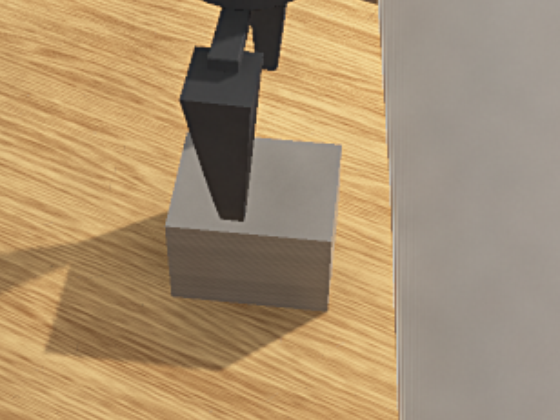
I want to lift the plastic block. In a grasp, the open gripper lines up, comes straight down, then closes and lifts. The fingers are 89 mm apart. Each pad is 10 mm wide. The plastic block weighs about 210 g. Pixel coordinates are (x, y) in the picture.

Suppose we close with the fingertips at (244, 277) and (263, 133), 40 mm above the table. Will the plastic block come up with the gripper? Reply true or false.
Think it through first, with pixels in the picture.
Way in: clear.
The fingers overlap it by 12 mm from their tips.
Width at the pads: 59 mm
Once gripped, the pads press on it head-on.
Weight: about 210 g
Center of mass: (256, 220), 1 mm horizontally from the middle of where it's gripped
The pads can hold that.
Answer: true
